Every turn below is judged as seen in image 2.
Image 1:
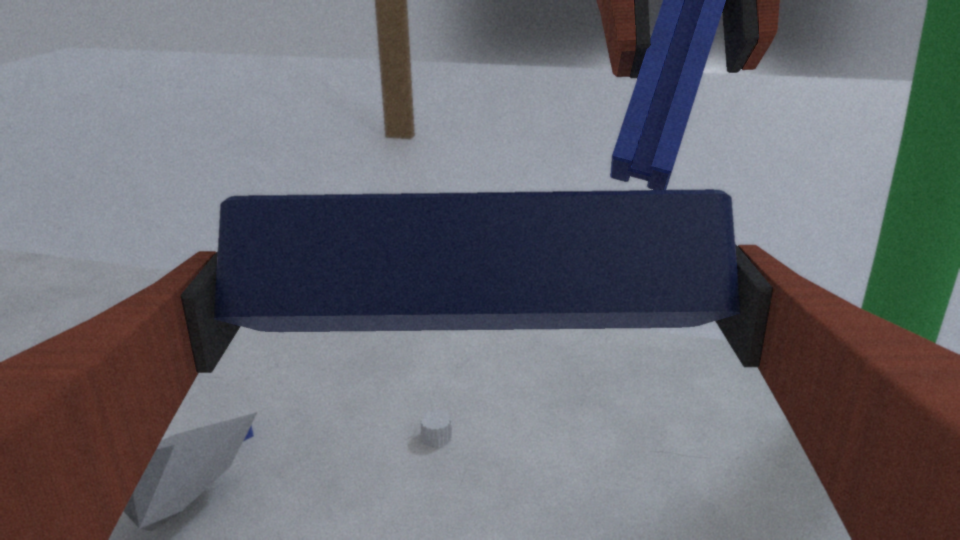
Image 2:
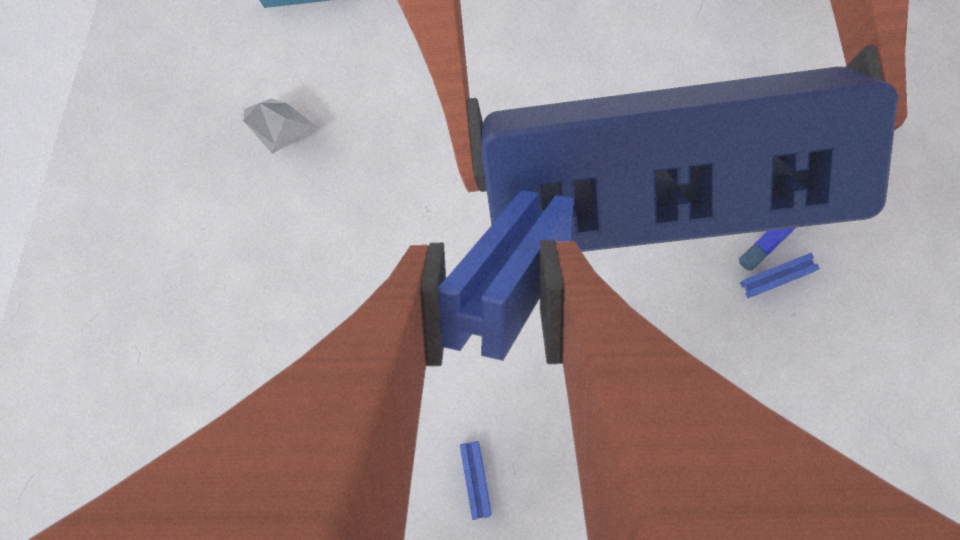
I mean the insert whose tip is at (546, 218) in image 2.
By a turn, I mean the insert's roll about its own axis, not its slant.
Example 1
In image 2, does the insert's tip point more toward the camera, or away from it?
Away
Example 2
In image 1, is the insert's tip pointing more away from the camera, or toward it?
Toward
